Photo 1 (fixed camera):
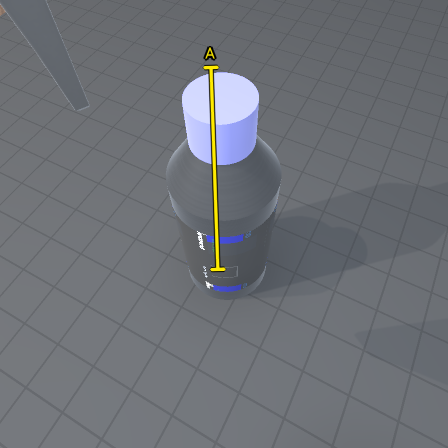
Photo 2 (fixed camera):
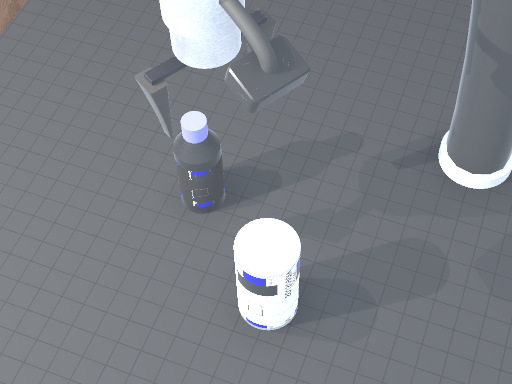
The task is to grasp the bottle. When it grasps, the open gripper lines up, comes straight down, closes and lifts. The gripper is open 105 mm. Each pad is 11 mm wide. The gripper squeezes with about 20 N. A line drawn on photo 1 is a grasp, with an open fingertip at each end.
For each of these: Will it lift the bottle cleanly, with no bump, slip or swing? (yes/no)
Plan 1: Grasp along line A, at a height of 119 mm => yes
